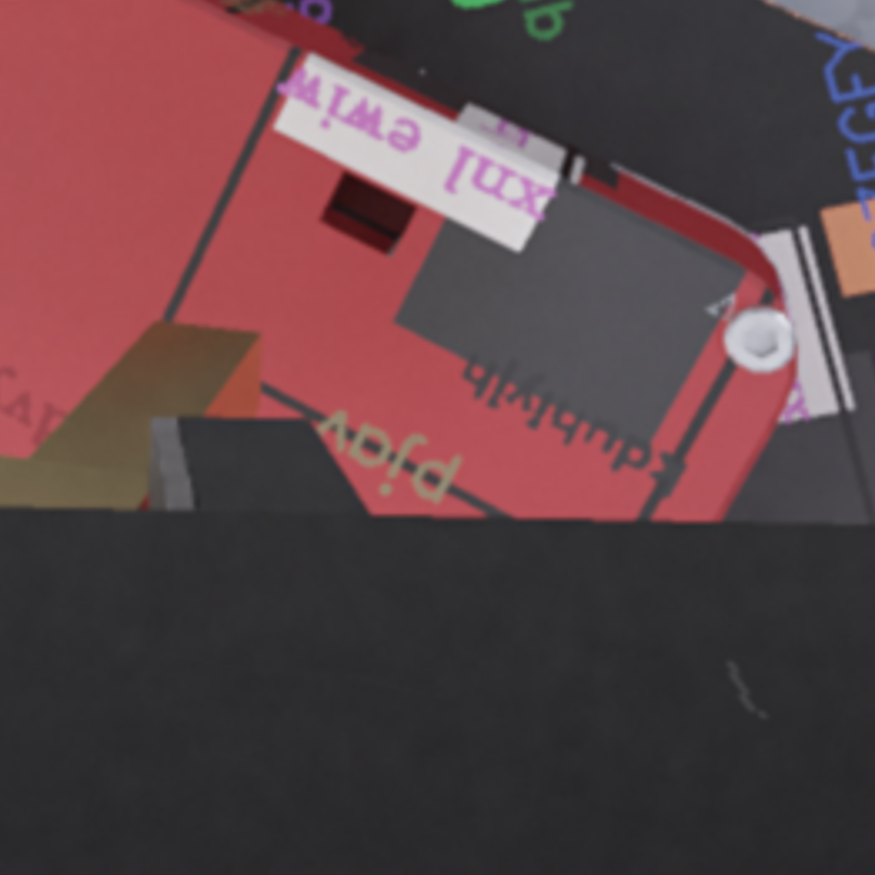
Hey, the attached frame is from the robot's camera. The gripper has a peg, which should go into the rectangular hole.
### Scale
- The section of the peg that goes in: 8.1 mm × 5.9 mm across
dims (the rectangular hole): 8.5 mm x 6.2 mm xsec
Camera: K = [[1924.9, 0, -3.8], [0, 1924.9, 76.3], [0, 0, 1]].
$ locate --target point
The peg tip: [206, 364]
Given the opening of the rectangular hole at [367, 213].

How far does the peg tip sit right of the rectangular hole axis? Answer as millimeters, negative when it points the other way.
-3
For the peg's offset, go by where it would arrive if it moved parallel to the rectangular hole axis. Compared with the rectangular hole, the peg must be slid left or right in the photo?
Right
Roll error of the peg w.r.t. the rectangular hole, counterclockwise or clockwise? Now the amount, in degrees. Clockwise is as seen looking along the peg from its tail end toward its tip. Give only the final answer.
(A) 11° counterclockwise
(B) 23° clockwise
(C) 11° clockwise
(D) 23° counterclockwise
D
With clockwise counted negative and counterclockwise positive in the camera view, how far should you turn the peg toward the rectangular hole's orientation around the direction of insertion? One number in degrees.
-23°
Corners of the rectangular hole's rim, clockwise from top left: [343, 169], [418, 206], [391, 258], [317, 221]
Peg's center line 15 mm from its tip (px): [157, 429]
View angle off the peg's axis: 21°
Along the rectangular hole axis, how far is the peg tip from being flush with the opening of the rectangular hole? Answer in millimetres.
Hard to tell from nearly end-on: about 44 to 66 mm. A side view would settle it.
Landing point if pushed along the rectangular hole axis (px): [343, 203]
